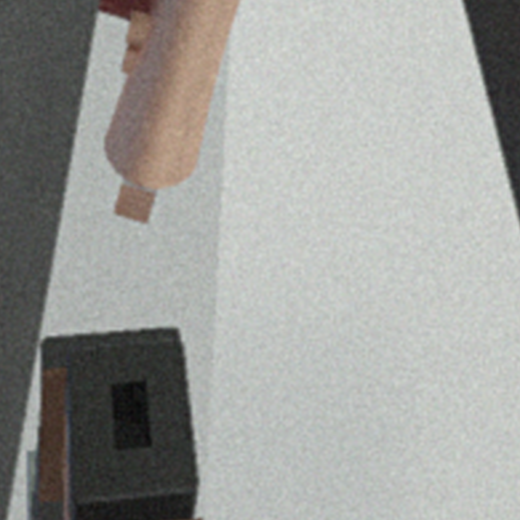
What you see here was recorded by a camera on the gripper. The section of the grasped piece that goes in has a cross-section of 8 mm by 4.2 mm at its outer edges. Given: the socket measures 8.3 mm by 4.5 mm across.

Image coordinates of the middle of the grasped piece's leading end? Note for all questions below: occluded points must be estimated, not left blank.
[137, 197]
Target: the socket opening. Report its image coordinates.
[131, 414]
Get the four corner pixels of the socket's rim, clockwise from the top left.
[110, 383], [146, 380], [152, 447], [114, 451]
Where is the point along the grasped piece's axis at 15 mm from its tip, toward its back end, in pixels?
[166, 95]
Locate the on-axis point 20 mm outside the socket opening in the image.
[139, 316]
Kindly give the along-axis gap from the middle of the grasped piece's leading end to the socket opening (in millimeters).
26.7
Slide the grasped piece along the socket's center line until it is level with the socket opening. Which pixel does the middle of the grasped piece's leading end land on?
[126, 331]
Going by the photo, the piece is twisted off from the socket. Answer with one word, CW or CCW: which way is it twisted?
CW
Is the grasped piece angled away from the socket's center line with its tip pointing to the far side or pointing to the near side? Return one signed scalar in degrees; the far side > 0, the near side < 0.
-10
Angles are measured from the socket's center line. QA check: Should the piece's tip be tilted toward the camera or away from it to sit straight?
The tip should be tilted 10° away from the camera.
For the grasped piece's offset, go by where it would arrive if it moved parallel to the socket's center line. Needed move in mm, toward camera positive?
10.8 mm
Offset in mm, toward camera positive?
-10.8 mm
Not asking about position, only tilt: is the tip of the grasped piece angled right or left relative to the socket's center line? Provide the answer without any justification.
left
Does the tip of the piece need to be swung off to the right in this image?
Yes.
